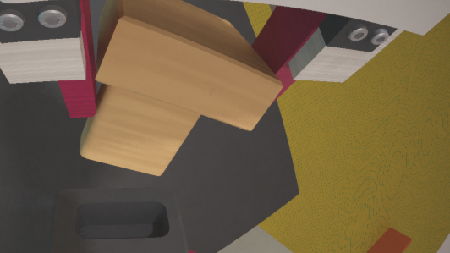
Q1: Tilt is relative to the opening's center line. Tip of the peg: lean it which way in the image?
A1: Right

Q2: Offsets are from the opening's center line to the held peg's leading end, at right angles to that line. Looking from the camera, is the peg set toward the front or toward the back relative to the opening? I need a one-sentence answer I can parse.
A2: It is set toward the back.

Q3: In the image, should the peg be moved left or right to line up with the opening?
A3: Right

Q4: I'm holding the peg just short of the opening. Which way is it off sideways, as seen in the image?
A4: Left.

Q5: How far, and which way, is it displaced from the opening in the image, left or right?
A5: 1 mm left

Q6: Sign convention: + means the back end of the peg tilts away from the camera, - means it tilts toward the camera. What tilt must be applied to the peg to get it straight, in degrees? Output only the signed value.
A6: +2

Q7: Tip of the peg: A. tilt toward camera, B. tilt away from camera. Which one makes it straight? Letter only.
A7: A
